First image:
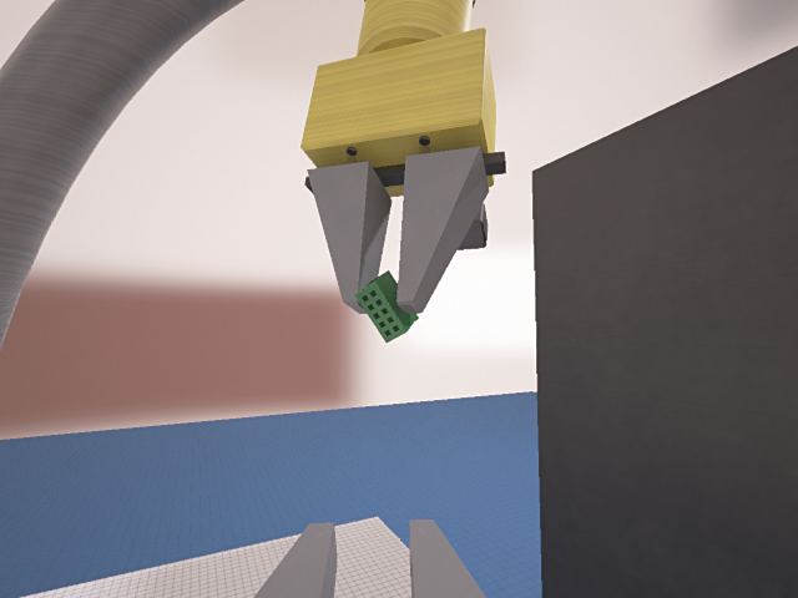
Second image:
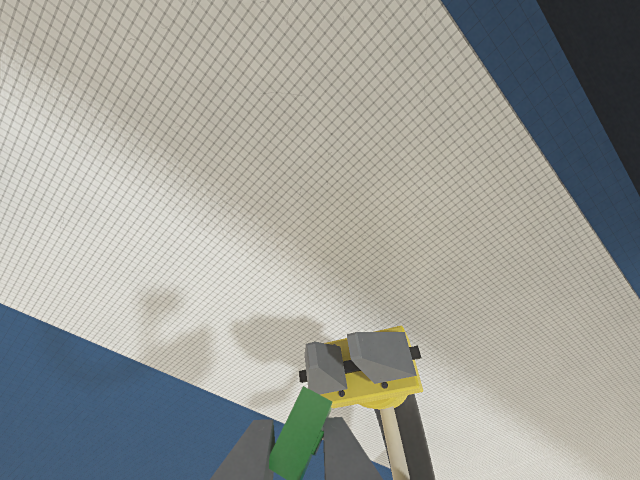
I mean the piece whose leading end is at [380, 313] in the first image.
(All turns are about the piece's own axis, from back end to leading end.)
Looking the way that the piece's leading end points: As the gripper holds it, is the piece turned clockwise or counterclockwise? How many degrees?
clockwise, 28°

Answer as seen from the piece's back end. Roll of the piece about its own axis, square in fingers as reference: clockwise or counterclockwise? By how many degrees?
clockwise, 28°

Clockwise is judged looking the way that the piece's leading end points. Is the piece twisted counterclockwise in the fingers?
no
